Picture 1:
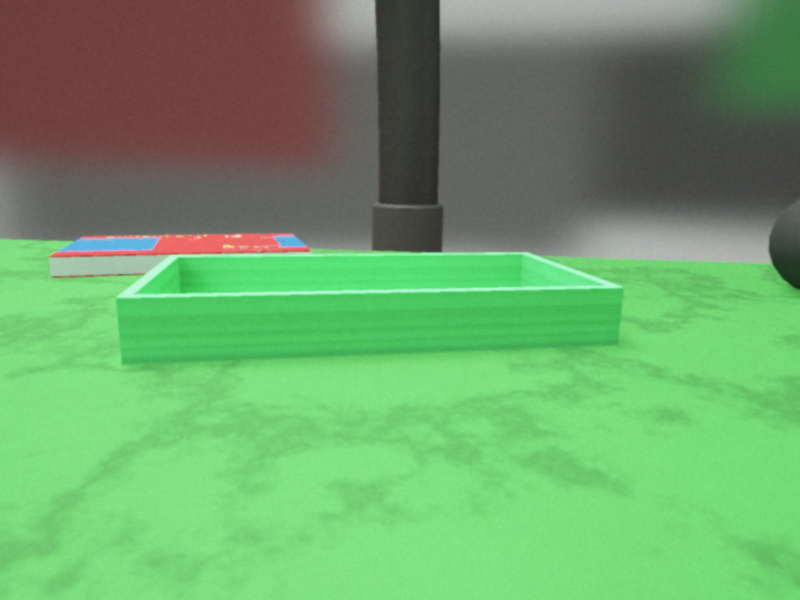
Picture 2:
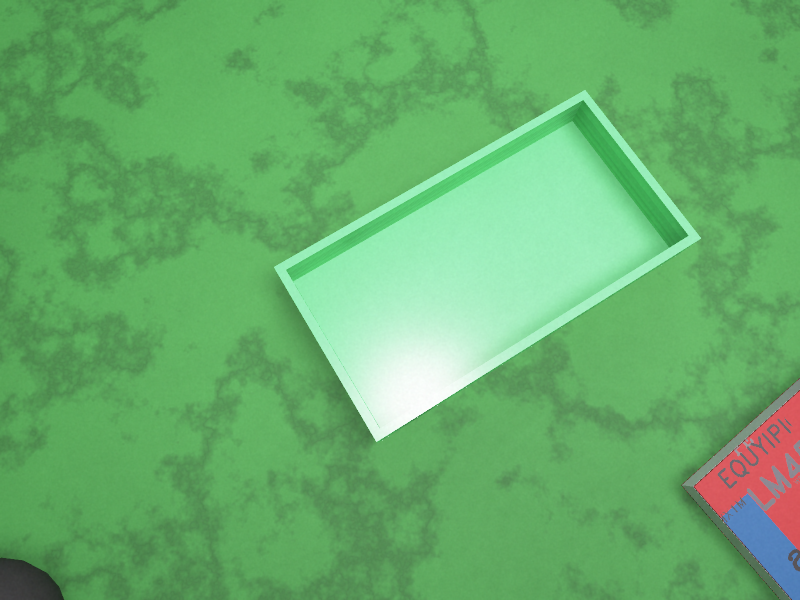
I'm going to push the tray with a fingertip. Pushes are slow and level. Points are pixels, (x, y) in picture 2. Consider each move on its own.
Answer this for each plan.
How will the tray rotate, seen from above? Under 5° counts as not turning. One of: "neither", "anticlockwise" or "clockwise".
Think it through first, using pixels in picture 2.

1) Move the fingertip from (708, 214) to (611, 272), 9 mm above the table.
Center of mass: (484, 263)
Looking along the push, its line passes 35 mm left of the center of mass.
Pushing on the left turns it clockwise.
Answer: clockwise

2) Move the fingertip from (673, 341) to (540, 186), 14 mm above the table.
Center of mass: (484, 263)
Looking along the push, its line passes 43 mm right of the center of mass.
Pushing on the right turns it counterclockwise.
Answer: anticlockwise
